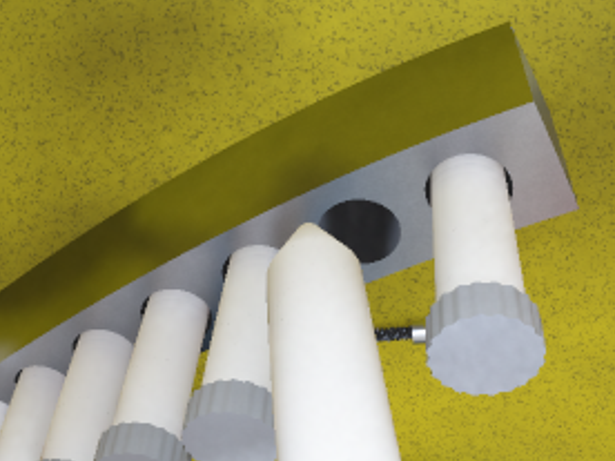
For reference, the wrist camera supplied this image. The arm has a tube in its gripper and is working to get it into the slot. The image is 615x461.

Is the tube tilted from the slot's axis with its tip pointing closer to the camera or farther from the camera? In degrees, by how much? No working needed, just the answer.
farther, 5.1 deg
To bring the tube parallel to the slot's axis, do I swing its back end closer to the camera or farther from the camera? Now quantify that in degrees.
farther, 5.1 deg
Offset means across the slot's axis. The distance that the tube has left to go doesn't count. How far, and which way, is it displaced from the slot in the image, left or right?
11.9 mm left
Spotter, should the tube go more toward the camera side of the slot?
No
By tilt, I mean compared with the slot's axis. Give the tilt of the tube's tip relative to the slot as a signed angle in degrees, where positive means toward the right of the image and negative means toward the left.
-8.5°
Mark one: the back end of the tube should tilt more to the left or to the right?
left
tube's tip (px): (308, 231)
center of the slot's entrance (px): (359, 232)
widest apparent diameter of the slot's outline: 84 px
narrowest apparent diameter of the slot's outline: 64 px
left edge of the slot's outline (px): (317, 229)
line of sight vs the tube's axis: 33.0 deg
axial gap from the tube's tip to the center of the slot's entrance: 29.1 mm
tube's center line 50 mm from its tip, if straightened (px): (284, 412)
